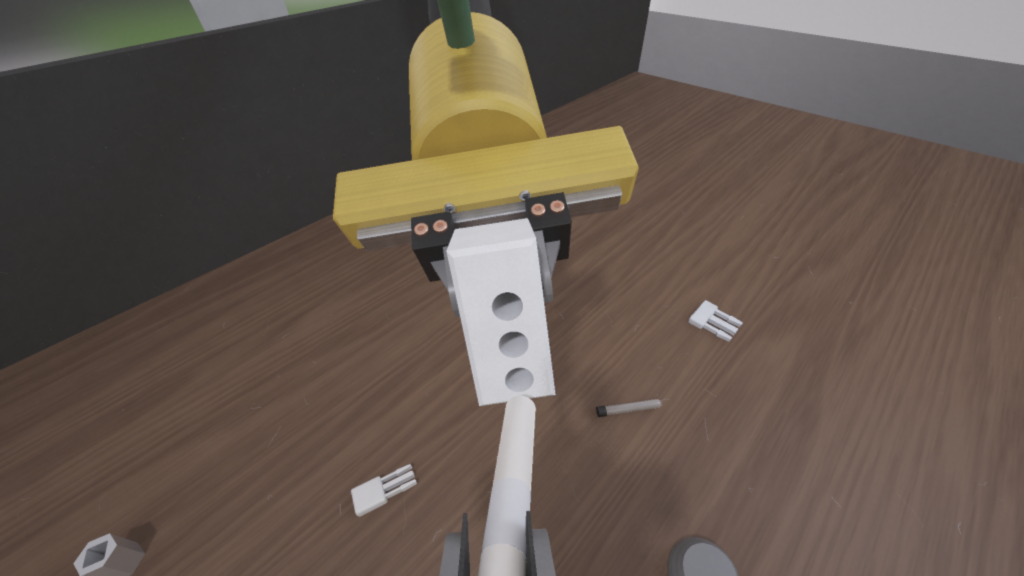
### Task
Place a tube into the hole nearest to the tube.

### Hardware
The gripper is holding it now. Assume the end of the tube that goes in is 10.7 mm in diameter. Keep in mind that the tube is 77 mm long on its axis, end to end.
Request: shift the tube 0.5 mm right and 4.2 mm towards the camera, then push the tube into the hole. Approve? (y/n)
No. Tilt the tube's back end 8° right, pivoting on its tip. Then make that move, and slide it straight in.
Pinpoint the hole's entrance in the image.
(519, 380)
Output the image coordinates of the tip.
(520, 406)
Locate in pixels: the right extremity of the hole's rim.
(533, 378)
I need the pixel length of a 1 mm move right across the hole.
2.6
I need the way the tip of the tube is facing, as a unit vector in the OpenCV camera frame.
[0.09, -0.35, 0.93]
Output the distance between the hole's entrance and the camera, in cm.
15.7 cm
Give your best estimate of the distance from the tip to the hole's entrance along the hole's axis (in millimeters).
10.6 mm
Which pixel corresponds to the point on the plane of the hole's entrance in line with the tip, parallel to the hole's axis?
(519, 389)
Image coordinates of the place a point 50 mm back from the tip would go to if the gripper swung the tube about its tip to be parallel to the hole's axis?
(534, 535)
